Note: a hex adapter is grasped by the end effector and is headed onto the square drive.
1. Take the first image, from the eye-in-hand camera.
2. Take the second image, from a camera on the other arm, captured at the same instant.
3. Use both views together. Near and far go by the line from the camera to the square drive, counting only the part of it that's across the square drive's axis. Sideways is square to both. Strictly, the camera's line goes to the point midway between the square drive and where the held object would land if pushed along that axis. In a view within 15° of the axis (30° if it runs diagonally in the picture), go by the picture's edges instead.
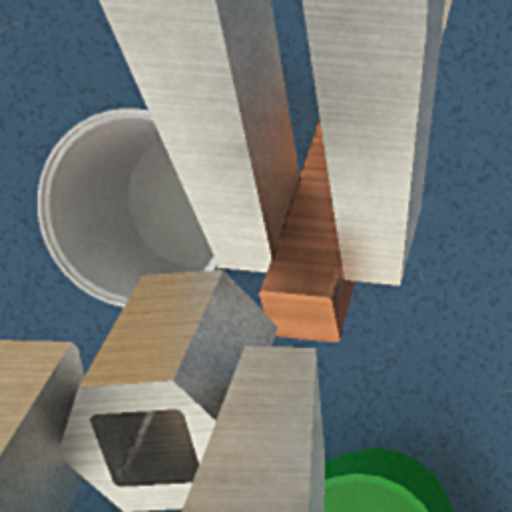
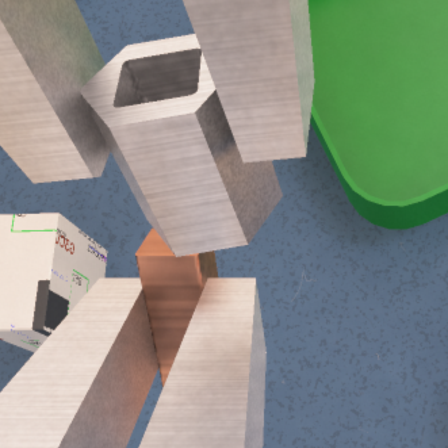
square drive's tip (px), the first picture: x=300, y=317
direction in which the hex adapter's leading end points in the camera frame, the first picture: [0.01, -0.53, 0.85]
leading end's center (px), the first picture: x=200, y=331
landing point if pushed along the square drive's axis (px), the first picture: x=221, y=275
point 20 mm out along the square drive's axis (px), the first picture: x=259, y=448
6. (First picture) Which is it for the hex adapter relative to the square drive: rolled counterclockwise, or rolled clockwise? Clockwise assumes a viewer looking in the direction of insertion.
counterclockwise
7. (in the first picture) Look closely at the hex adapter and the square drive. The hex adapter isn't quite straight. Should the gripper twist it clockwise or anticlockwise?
clockwise
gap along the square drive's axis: 8.9 mm
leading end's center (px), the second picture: x=215, y=209
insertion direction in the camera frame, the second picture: [0.00, 0.87, 0.49]
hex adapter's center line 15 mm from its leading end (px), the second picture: x=179, y=124
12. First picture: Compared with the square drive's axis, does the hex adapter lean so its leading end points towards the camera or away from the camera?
away
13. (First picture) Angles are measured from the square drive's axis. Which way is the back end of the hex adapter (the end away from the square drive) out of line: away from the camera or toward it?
Toward it
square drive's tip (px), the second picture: x=174, y=241
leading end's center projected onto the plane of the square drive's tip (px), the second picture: x=223, y=263
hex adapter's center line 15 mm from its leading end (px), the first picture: x=166, y=407
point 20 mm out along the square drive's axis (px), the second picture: x=152, y=116
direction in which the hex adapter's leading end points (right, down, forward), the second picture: [0.11, 0.66, 0.75]
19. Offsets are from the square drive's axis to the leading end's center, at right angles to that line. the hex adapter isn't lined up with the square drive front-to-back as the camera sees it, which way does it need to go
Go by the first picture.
back, away from the camera
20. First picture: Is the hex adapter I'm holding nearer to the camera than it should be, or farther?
It's nearer than it should be.
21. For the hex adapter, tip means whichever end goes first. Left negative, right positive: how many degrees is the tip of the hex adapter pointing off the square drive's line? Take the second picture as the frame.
12°
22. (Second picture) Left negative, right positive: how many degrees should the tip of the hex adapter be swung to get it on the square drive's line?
-12°
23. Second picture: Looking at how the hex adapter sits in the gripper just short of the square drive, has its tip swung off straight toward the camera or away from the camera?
Its tip has swung 16° away from the camera.
